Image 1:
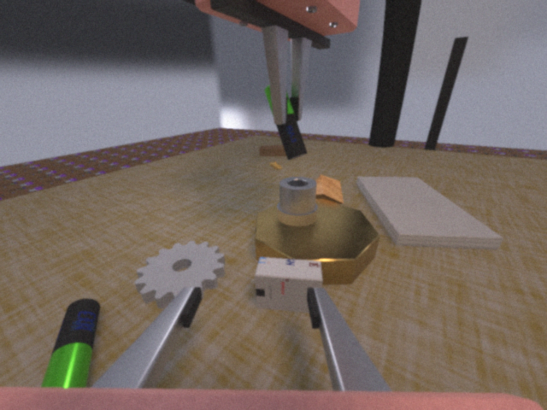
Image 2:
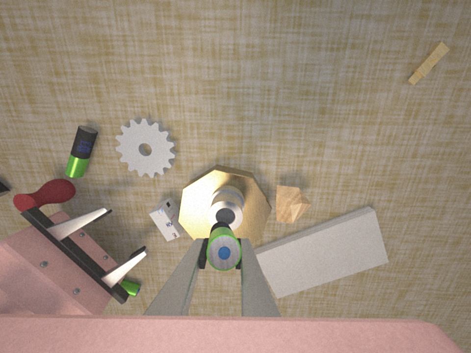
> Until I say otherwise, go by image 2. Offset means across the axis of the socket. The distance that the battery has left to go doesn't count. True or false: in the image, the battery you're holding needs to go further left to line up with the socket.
False

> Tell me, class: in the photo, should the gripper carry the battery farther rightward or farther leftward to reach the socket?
It should carry it farther rightward.

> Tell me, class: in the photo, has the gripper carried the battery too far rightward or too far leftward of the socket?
It has carried it too far leftward.

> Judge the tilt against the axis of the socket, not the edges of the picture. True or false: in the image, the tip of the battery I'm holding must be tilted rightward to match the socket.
True

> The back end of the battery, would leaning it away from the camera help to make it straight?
Yes

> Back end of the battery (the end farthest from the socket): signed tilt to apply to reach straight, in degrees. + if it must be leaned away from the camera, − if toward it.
27.2°

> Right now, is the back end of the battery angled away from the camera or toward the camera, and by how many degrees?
Toward the camera, 27.2 degrees
